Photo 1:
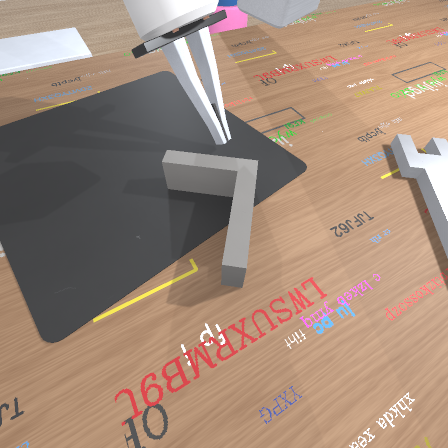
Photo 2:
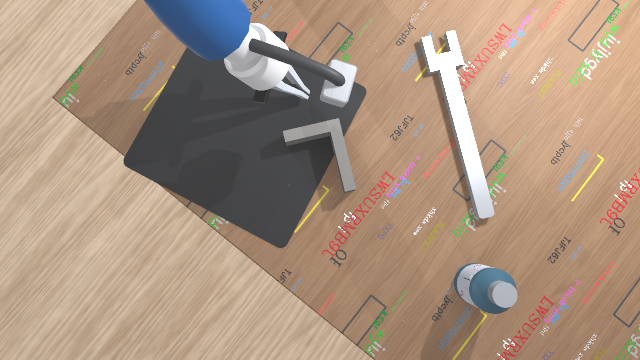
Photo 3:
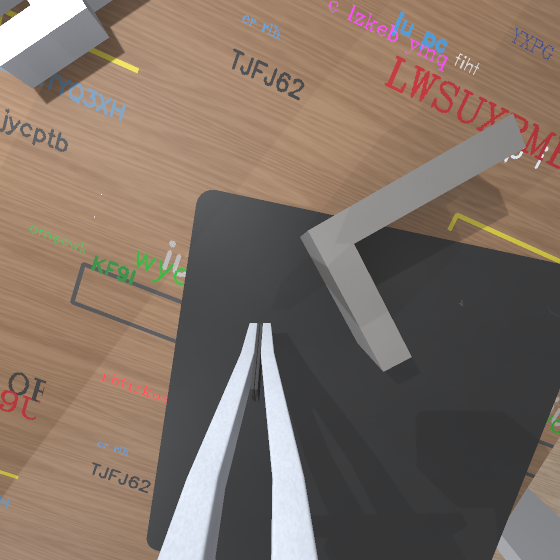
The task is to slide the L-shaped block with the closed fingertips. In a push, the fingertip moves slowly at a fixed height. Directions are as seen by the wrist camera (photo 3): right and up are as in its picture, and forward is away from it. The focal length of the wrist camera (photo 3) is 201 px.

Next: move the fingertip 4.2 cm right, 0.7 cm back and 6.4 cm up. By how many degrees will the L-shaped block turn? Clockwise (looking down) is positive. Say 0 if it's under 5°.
20
